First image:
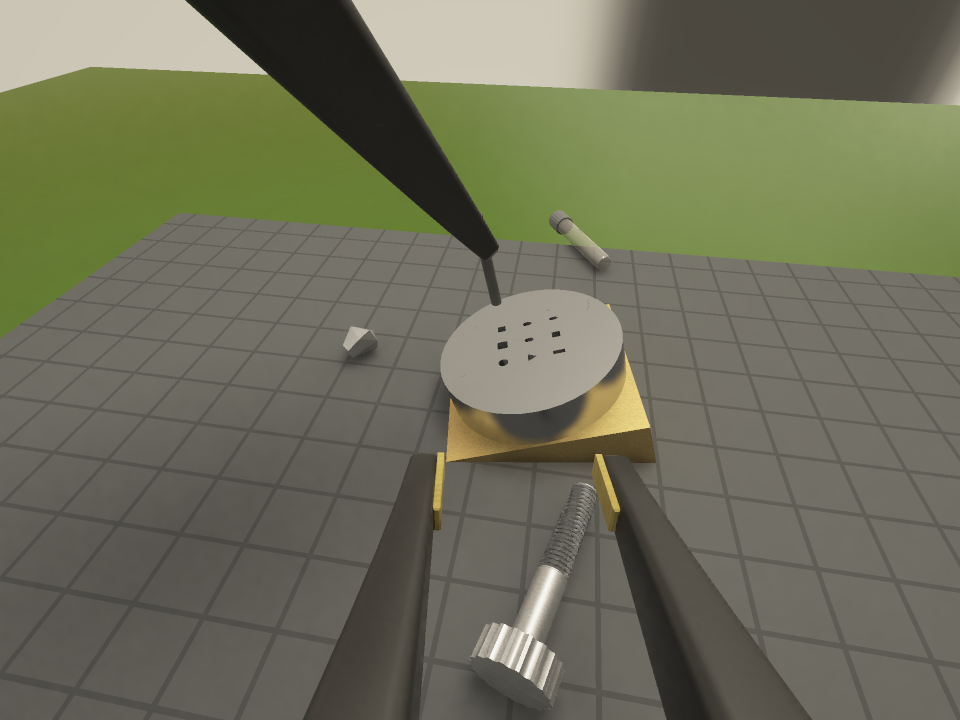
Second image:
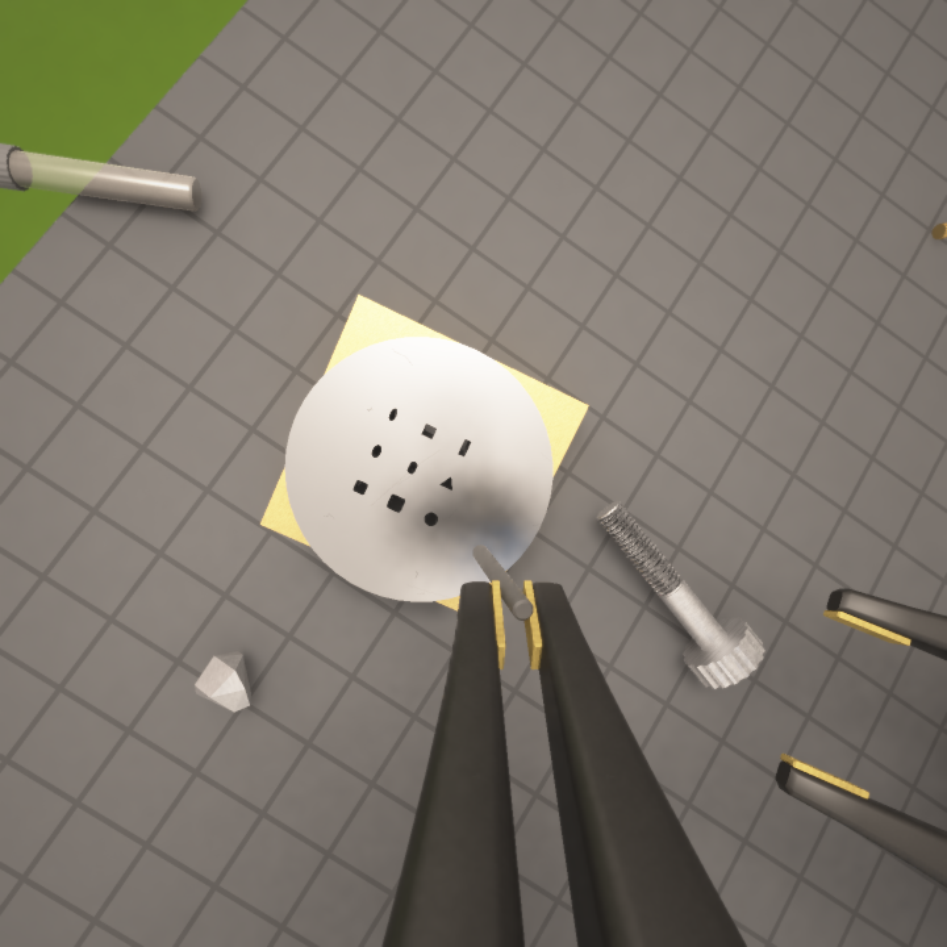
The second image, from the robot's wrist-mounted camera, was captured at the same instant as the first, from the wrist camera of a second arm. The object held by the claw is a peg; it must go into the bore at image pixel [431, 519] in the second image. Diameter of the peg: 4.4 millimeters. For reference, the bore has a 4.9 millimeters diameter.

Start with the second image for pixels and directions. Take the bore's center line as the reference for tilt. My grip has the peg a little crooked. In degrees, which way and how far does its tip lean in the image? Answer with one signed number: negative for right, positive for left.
9°
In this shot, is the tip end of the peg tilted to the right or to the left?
It's tilted to the left.
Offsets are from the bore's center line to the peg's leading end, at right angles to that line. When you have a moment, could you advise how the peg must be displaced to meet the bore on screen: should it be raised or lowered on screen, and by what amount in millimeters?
Lowered, 1.0 mm
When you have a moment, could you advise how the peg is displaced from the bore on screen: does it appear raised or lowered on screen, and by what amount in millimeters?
Raised, 1.0 mm
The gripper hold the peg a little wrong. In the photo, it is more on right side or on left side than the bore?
Right side
